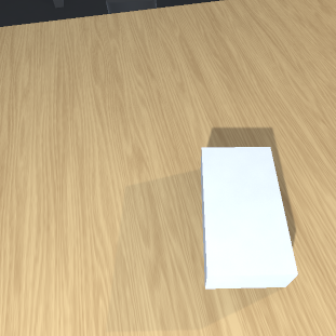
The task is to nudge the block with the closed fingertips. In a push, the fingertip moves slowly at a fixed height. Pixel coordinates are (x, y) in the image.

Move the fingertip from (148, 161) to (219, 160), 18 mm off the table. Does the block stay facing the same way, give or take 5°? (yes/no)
no
